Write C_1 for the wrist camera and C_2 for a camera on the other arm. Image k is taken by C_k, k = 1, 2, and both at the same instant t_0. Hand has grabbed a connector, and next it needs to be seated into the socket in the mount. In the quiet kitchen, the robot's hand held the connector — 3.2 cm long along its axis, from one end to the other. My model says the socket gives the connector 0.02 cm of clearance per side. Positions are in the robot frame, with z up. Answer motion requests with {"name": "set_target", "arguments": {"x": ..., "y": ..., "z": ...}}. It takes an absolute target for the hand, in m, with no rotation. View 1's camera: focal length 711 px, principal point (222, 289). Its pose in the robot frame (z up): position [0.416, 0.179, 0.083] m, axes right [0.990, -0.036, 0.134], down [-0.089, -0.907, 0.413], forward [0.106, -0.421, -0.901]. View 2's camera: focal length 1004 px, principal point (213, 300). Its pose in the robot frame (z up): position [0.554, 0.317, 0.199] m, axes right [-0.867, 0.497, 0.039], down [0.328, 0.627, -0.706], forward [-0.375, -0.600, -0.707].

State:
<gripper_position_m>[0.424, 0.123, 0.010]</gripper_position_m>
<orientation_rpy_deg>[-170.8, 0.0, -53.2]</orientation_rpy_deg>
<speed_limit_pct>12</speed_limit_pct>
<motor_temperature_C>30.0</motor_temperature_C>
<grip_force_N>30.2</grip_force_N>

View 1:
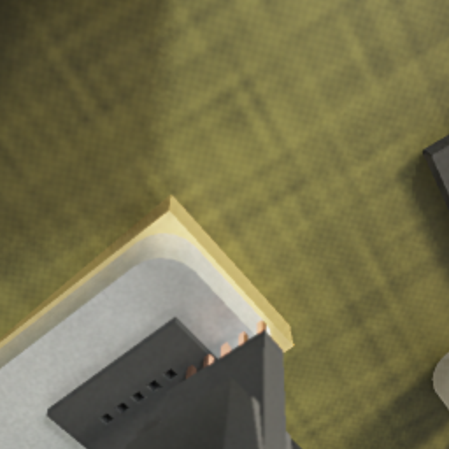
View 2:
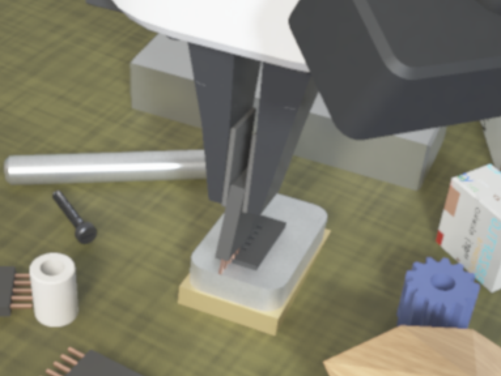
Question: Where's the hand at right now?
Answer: [0.424, 0.123, 0.010]
